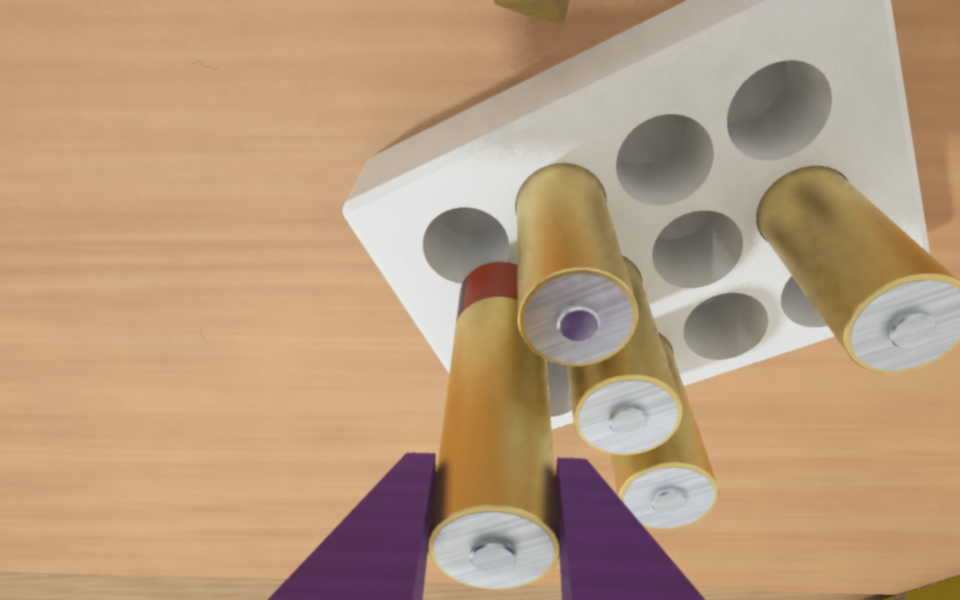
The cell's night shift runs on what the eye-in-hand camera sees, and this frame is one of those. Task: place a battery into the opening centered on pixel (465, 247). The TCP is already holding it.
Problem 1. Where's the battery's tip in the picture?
(500, 296)
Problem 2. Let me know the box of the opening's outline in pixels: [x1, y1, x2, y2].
[422, 207, 509, 284]
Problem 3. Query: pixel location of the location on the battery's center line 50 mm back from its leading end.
(495, 468)
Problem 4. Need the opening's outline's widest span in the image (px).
87 px
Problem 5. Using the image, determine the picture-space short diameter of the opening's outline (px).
77 px
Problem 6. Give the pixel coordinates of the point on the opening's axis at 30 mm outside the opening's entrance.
(455, 327)
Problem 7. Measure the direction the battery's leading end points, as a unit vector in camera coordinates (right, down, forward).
[0.04, -0.54, 0.84]
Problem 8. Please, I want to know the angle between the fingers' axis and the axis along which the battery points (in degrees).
0 degrees
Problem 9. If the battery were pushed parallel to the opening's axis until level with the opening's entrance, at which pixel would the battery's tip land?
(500, 290)
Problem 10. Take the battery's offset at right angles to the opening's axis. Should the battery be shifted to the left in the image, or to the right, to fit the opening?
It should be shifted to the left.
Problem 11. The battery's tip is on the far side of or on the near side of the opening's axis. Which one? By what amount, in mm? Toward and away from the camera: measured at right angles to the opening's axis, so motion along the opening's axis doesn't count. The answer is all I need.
Far side, 10.3 mm
